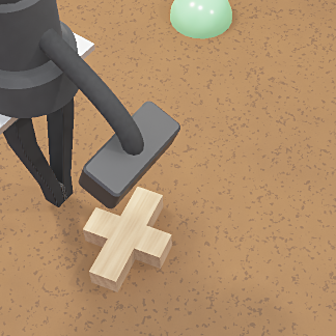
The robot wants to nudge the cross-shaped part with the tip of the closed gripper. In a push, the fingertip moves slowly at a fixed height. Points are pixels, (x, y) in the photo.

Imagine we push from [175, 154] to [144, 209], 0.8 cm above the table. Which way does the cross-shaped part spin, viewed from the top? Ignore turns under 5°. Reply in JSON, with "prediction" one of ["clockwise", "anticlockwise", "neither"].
{"prediction": "neither"}

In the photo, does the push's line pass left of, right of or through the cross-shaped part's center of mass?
Through it

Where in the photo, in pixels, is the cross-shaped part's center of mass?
[127, 237]
